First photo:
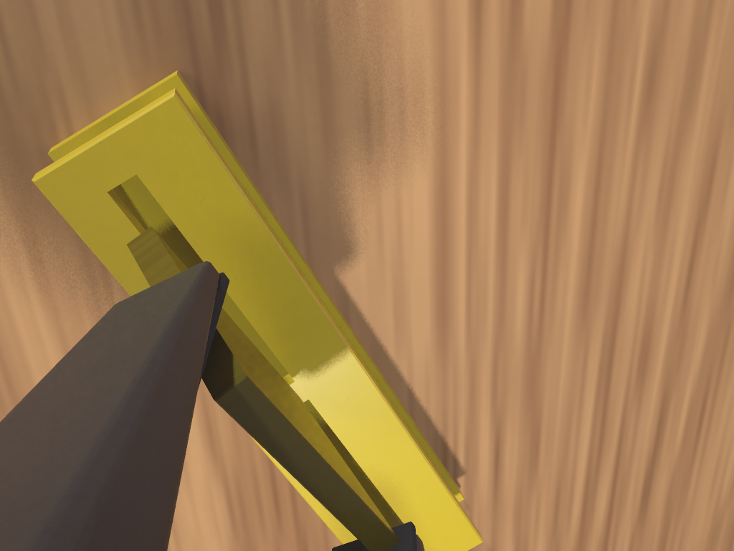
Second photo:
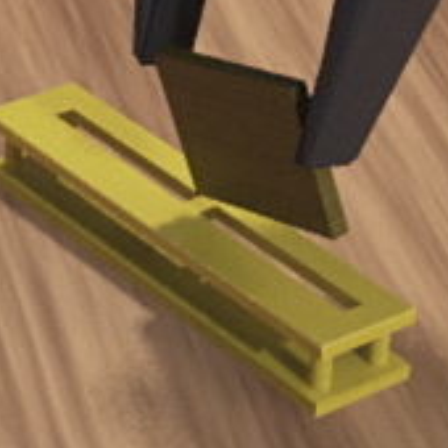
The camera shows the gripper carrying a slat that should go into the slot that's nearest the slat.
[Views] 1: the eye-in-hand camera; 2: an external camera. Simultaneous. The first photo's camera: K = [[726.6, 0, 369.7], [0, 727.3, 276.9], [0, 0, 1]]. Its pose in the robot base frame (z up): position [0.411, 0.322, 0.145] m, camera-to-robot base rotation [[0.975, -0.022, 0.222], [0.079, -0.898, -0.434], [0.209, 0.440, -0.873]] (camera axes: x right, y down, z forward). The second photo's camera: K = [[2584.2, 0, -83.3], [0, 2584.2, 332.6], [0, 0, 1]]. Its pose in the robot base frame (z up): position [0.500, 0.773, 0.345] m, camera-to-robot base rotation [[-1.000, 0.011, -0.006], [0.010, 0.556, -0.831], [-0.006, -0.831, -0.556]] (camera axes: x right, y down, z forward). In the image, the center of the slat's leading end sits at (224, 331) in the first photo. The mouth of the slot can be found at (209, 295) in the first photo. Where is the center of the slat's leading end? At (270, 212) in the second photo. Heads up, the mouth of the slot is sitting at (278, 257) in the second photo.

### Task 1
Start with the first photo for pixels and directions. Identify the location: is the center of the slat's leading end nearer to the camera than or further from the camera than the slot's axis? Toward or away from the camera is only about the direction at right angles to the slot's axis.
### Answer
Further

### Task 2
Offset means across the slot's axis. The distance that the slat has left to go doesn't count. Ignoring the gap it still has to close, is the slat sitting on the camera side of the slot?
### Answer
No

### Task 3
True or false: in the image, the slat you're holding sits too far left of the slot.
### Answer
False

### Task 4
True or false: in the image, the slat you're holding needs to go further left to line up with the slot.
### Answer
True

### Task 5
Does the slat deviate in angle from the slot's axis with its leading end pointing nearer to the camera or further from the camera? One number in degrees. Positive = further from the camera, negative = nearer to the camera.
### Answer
-6
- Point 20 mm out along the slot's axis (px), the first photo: (211, 351)
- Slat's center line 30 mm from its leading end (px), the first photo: (296, 441)
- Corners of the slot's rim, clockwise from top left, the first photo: (107, 192), (136, 174), (295, 381), (270, 396)
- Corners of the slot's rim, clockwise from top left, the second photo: (197, 212), (216, 205), (363, 304), (343, 312)
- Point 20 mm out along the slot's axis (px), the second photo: (284, 184)
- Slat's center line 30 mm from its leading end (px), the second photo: (236, 100)
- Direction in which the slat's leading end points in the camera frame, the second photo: [0.32, 0.83, 0.45]
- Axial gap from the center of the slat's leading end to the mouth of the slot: 12 mm
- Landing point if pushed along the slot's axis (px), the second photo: (267, 254)
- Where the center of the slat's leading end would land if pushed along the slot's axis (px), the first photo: (222, 300)

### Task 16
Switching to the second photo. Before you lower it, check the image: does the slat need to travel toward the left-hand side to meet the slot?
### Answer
No

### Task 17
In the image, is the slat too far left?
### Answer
Yes
